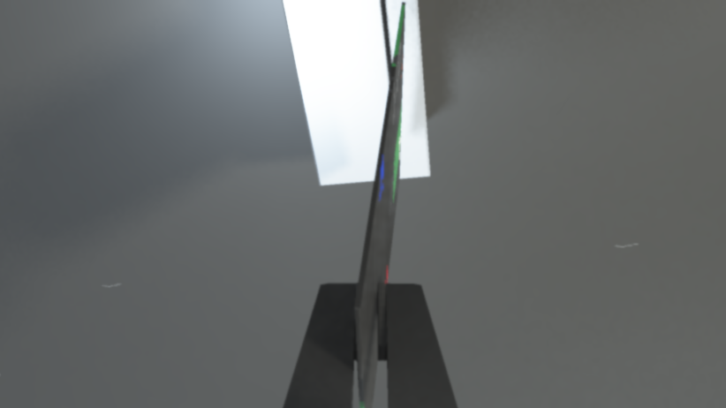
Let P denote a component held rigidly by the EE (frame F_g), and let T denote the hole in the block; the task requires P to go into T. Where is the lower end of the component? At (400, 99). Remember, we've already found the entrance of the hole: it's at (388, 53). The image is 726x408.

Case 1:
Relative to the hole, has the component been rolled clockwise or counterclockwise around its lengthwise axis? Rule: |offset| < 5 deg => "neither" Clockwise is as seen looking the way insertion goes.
clockwise
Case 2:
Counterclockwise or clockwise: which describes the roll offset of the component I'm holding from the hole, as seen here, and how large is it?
Clockwise, 7°.
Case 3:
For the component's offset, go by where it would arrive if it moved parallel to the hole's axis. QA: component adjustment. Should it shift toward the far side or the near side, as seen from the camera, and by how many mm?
Near side, 3.3 mm
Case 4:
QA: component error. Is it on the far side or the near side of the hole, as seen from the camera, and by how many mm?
Far side, 3.3 mm
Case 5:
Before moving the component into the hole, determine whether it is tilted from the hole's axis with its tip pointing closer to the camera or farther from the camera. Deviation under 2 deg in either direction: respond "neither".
closer
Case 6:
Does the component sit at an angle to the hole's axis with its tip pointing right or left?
right
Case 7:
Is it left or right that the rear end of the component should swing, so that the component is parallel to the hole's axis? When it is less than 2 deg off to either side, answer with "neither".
right
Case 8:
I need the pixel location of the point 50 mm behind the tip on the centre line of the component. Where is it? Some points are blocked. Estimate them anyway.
(381, 243)
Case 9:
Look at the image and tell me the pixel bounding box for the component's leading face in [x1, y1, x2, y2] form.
[397, 7, 405, 172]
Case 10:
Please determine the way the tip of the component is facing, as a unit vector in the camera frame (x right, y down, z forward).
[0.11, -0.76, 0.64]
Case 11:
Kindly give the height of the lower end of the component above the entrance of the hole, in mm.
21.6 mm
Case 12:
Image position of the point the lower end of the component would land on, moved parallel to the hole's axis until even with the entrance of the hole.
(400, 64)
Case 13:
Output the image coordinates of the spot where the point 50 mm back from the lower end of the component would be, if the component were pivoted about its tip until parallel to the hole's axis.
(402, 213)
